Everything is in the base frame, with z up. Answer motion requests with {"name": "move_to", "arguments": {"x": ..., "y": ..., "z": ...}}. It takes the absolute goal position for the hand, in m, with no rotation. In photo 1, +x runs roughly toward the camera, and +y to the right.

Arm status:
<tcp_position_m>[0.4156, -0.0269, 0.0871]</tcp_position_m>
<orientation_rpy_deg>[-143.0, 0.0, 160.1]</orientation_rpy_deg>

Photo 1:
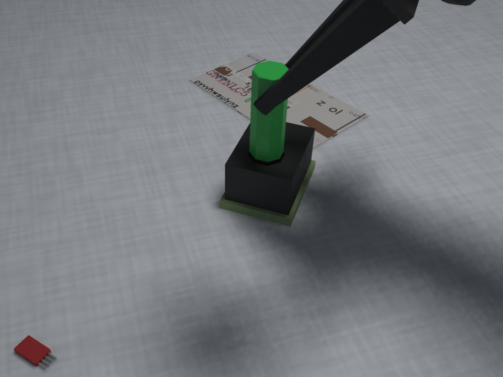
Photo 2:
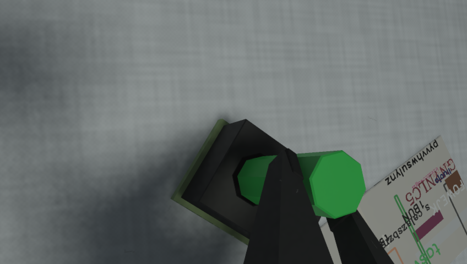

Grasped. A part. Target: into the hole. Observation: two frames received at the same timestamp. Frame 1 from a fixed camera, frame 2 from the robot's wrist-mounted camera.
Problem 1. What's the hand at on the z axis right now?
0.0871 m
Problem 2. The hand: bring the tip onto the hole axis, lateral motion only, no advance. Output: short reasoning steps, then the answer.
Now at [0.4156, -0.0269, 0.0871]
Move by [0.0006, -0.0002, 0.0000]
x: 0.4156 + 0.0006 = 0.4162
y: -0.0269 - 0.0002 = -0.0271
z: 0.0871 + 0.0000 = 0.0871
Final answer: {"name": "move_to", "arguments": {"x": 0.4162, "y": -0.0271, "z": 0.0871}}
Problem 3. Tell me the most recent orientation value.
[-143.0, 0.0, 160.1]
